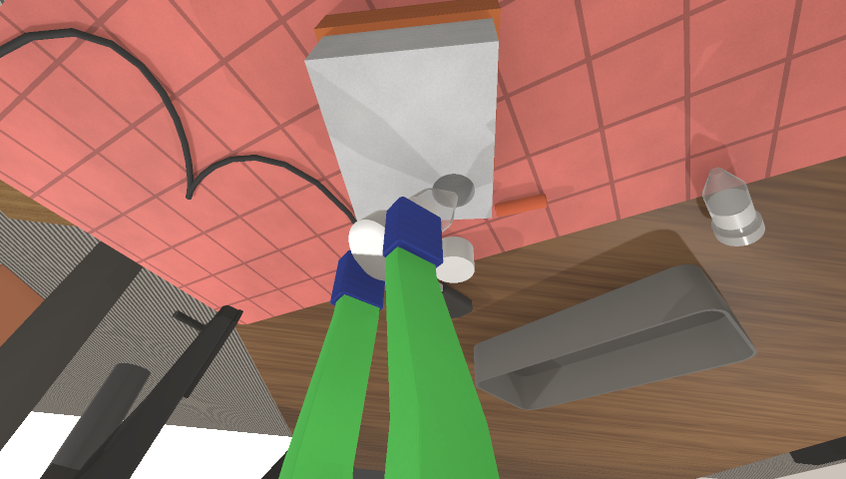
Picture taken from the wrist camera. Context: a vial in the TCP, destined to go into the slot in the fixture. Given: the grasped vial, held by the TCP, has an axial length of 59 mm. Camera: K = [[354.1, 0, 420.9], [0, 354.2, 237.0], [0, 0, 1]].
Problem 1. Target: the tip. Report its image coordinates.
[453, 196]
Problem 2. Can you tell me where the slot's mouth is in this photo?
[453, 191]
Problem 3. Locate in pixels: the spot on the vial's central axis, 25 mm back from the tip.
[425, 215]
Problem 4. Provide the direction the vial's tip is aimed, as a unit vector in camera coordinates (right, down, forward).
[0.54, -0.41, 0.74]
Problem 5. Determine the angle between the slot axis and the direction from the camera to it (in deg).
38.6°
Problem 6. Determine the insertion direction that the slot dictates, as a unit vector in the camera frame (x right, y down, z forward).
[0.06, -0.72, 0.69]
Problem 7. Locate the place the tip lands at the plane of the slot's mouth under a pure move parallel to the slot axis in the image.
[453, 191]
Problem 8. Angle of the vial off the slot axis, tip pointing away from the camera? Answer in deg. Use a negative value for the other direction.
18.5
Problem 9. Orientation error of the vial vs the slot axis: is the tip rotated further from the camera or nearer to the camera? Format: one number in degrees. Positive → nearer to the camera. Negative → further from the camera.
-18.5
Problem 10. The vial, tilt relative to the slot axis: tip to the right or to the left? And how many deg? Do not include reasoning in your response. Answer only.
right, 28.0°
